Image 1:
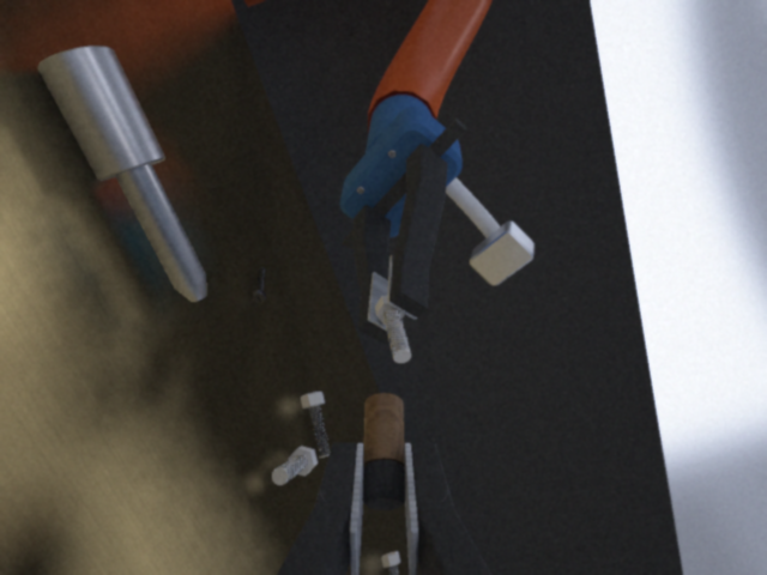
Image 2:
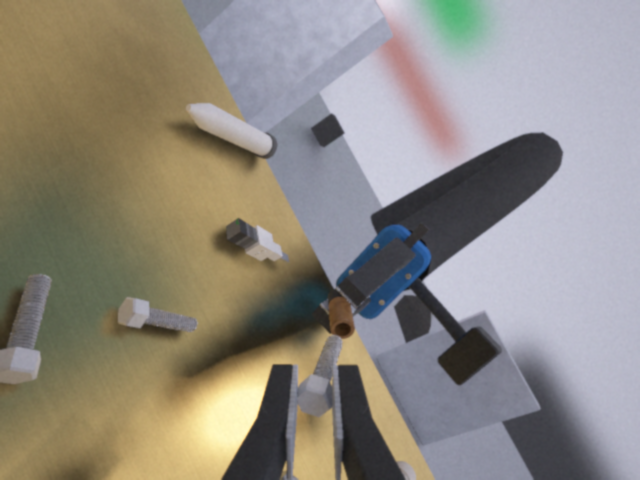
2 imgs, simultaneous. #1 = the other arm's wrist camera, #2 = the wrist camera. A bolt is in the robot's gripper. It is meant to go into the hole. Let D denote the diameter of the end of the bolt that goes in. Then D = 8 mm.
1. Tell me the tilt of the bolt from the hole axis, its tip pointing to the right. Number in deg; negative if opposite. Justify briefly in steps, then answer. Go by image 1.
Tip at [402, 356]
30 mm back along its center line: [391, 315]
If it were straight, that would be at [400, 303]
The difference has a component of 9.0 px to the left
At about 2.12 px/mm, that's 9.0 / 2.12 = 4.2 mm
Its tail end leans asin(4.2 / 30) = 8° that way, so its tip points to the right
=> 8

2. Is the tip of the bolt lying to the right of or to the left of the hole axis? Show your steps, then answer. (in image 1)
Tip at [402, 356], hole at [384, 402]
Gap along the axis ≈ 30.1 mm
Pushed straight in, it lands at [404, 422]
Its miss has a component of 20.1 px to the right
Scale that way ≈ 2.73 px/mm
Offset = 20.1 / 2.73 = 7.4 mm
=> right

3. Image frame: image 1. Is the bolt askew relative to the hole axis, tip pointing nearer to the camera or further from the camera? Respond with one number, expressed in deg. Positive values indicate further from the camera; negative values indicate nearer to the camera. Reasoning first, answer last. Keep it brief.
Tip at [402, 356]
30 mm back along its center line: [391, 315]
If it were straight, that would be at [400, 303]
The difference has a component of 9.9 px further from the camera
At about 1.39 px/mm, that's 9.9 / 1.39 = 7.1 mm
Its tail end leans asin(7.1 / 30) = 14° that way, so its tip points nearer to the camera
=> -14

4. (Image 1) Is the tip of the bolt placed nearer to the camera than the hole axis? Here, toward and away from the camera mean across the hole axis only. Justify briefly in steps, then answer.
Image 1: tip at [402, 356], hole at [384, 402]
Image 2: tip at [334, 342], hole at [342, 329]
Let g be the gap along the axis, d the offset away from image 1's camera, and s the offset to the right in image 1
s ≈ 7.3 mm
In image 1 it looks 18.8 mm out along the axis: 0.87 g - 0.49 d + 0.01 s = 18.8
In image 2 it looks -4.5 mm across the axis (right is positive): -0.67 d + 0.75 s = -4.5
Solving: g = 29.9 mm, d = 14.9 mm
=> no

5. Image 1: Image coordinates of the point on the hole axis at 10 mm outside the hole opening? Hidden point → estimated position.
[384, 378]

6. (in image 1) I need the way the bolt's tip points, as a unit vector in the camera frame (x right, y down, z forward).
[0.13, 0.53, -0.83]

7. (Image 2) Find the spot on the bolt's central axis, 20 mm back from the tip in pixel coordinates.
[324, 370]

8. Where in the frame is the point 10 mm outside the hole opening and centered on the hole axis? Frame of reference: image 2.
[344, 341]

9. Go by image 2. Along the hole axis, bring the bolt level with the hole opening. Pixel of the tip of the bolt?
[330, 305]
